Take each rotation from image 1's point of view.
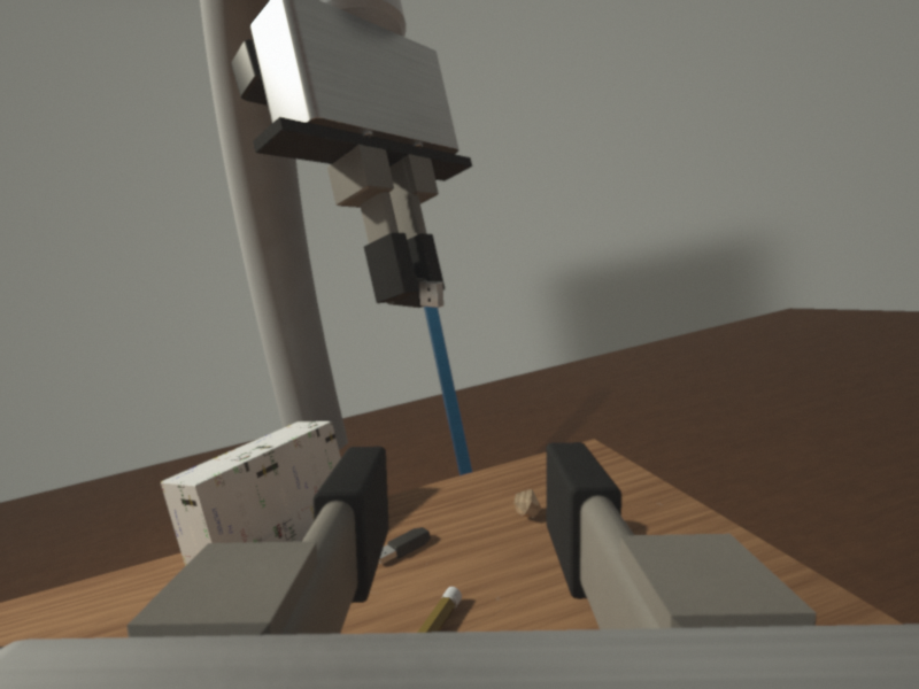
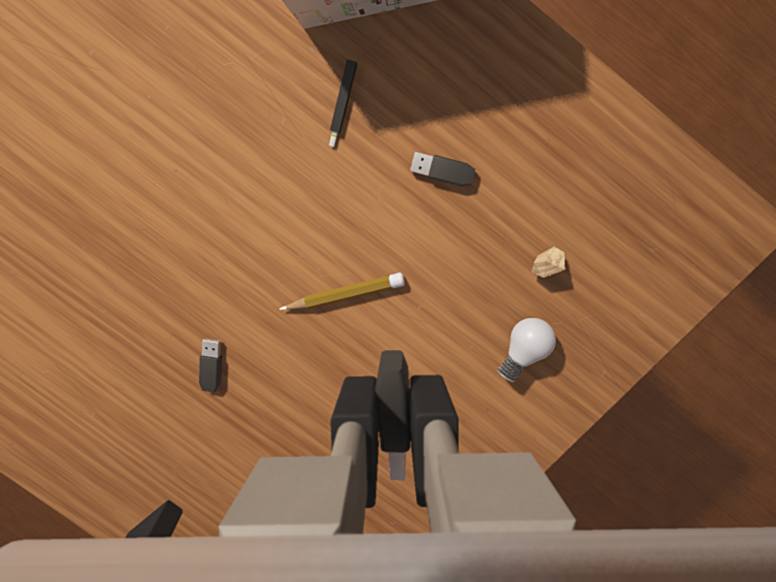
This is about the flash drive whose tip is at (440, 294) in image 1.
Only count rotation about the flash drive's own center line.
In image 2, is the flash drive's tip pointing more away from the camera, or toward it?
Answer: away

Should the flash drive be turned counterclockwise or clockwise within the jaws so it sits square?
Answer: clockwise
